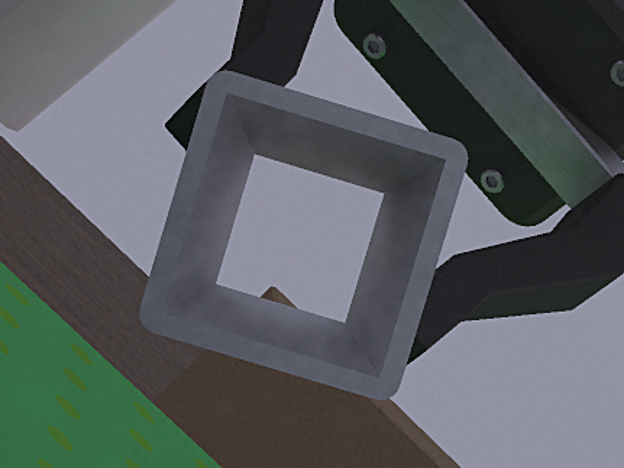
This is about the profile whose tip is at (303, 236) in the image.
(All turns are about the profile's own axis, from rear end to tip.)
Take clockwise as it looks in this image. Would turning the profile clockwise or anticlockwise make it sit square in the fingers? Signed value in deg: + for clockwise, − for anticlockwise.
32
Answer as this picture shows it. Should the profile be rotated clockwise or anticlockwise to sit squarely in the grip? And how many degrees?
32° clockwise
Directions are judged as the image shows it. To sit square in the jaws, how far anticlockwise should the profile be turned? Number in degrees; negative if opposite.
-32
